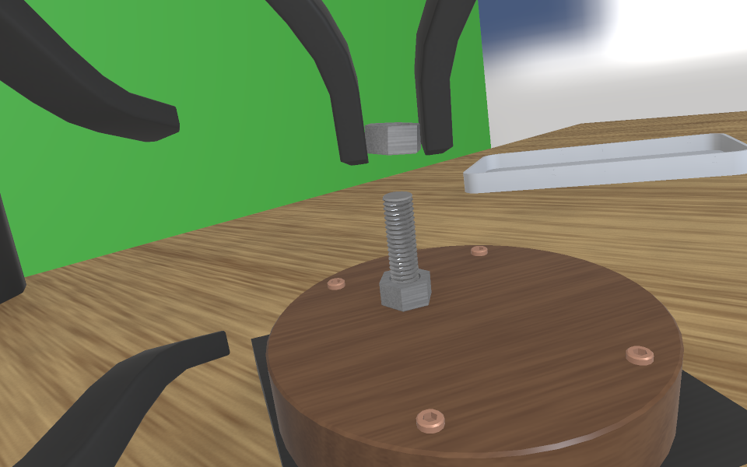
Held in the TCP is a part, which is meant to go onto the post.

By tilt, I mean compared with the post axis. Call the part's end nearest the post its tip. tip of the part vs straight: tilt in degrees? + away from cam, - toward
-5°
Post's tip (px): [397, 195]
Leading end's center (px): [393, 151]
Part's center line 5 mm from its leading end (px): [393, 131]
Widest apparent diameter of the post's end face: 30 px
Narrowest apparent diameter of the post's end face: 8 px
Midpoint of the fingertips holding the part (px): [395, 152]
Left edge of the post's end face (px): [382, 196]
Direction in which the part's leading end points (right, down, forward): [0.02, 0.97, 0.26]
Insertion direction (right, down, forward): [0.10, 0.94, 0.33]

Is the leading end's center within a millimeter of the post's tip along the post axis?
No
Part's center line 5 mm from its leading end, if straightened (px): [391, 131]
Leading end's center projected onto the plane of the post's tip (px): [397, 195]
